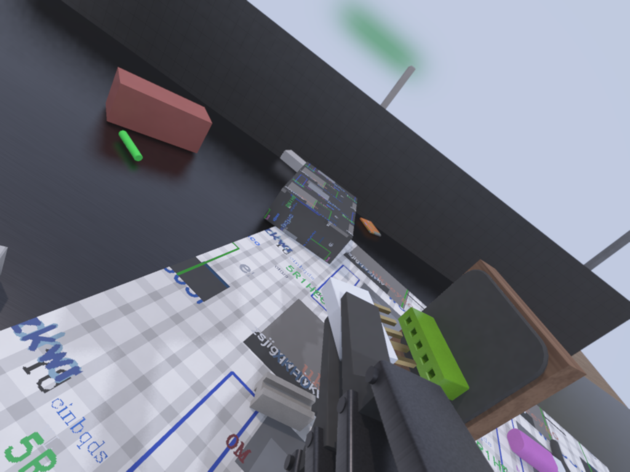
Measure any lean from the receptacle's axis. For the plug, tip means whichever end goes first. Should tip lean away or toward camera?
toward
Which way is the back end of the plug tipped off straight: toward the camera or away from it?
The back end is tipped toward the camera.
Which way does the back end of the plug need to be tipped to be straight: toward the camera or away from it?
The back end needs to be tipped away from the camera.
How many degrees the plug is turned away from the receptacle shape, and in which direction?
2° counterclockwise
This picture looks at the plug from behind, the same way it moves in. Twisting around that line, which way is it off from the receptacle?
Counterclockwise.
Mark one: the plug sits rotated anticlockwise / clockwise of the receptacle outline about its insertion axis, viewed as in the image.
anticlockwise
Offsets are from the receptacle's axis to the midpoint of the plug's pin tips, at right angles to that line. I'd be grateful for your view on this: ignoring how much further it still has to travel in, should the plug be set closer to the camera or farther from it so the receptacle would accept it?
closer
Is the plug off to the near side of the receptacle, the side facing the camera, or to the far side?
far
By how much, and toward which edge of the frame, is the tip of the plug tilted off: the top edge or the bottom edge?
5° toward the top edge
